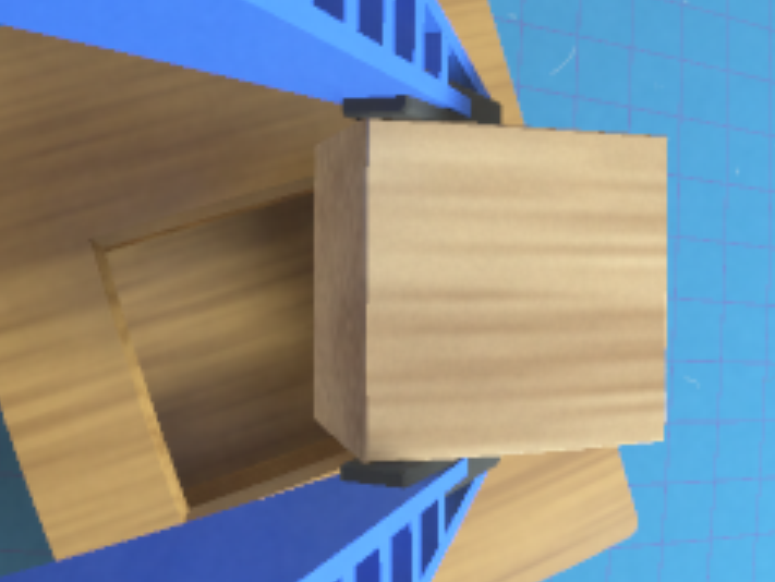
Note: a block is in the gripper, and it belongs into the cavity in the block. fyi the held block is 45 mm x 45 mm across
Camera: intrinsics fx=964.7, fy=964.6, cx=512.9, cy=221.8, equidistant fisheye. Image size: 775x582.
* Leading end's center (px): [442, 282]
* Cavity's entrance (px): [273, 339]
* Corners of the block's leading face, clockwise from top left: [315, 145], [563, 157], [560, 406], [313, 418]
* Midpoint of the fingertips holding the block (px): [473, 284]
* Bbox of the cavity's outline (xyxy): [104, 175, 432, 511]
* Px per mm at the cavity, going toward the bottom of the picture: 5.9
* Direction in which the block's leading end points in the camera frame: [-0.38, 0.03, 0.92]
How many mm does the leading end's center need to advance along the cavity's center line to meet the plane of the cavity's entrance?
Can't tell exactly from nearly end-on: roughly 5 to 22 mm. A look from the side would settle it.
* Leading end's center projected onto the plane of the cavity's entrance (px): [426, 284]
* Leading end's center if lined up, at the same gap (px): [283, 341]
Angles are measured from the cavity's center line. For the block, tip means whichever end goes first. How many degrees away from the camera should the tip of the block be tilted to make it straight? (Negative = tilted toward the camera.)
-4°
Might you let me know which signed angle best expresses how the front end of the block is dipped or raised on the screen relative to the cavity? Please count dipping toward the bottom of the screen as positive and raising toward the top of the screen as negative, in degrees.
-4°
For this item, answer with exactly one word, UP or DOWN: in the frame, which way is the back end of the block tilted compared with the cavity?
DOWN
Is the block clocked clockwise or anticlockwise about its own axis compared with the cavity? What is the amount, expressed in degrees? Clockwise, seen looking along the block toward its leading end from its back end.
17° clockwise
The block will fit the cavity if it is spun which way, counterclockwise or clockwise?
counterclockwise
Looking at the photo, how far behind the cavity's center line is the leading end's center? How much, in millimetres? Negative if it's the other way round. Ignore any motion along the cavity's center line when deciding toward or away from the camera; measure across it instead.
28.1
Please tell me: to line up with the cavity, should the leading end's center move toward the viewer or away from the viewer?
Toward
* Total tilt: 6°
